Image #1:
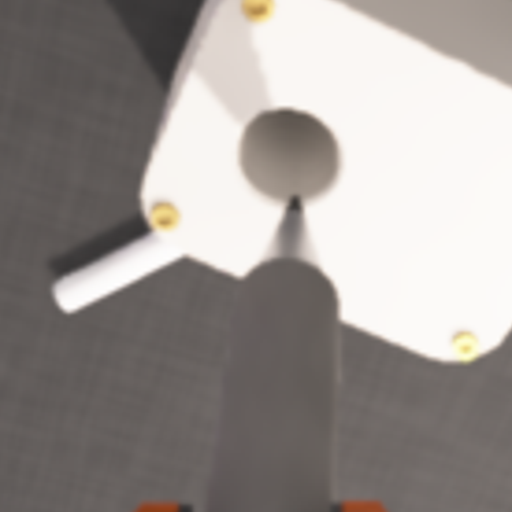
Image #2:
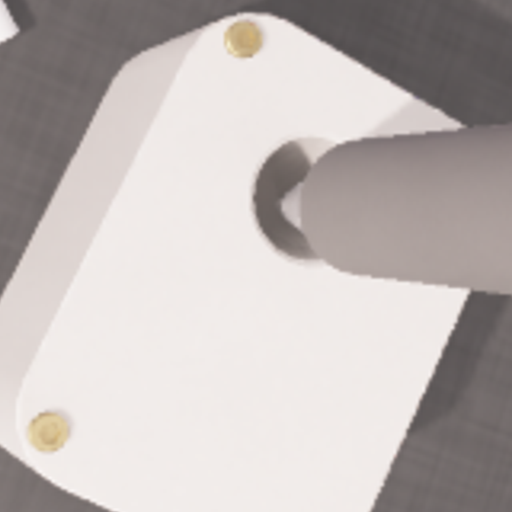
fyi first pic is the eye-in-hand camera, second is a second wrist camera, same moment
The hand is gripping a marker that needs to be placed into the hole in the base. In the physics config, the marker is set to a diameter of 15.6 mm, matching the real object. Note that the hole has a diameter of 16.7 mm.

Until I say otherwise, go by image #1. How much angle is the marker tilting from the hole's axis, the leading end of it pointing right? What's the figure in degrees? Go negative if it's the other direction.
-1

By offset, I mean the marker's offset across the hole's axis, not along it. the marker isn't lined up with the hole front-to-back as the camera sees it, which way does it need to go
forward, toward the camera

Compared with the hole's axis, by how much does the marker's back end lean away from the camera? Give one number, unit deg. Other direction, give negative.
+1

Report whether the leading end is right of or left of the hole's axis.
right

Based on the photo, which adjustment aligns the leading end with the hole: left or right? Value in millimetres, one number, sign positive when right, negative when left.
-2

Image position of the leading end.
(295, 199)

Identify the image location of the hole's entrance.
(288, 158)

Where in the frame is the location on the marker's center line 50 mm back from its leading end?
(280, 382)

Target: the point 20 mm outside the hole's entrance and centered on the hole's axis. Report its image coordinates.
(279, 219)

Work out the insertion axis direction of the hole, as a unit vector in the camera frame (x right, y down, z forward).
[0.00, -0.66, 0.75]

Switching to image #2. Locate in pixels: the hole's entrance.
(314, 198)

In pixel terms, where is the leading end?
(280, 206)

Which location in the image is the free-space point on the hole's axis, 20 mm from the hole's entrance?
(372, 195)

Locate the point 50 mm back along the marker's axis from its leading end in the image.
(433, 208)

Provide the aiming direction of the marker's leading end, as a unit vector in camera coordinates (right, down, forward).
[-0.38, -0.01, 0.93]

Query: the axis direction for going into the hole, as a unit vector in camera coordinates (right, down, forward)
[-0.40, 0.01, 0.92]

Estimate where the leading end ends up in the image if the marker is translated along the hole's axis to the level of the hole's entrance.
(273, 206)

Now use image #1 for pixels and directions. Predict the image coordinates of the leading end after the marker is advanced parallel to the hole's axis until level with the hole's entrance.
(296, 191)

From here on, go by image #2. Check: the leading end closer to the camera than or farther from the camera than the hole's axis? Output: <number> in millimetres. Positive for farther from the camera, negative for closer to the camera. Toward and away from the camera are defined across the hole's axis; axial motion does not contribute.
-6

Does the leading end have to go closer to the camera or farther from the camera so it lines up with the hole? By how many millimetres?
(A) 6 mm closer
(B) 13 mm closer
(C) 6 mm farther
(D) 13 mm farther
C

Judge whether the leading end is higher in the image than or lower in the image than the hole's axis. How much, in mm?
lower, 1 mm

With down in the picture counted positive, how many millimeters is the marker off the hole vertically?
1 mm

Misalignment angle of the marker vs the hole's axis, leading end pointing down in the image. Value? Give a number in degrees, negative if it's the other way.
-1

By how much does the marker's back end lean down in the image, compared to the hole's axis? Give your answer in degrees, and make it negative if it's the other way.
+1
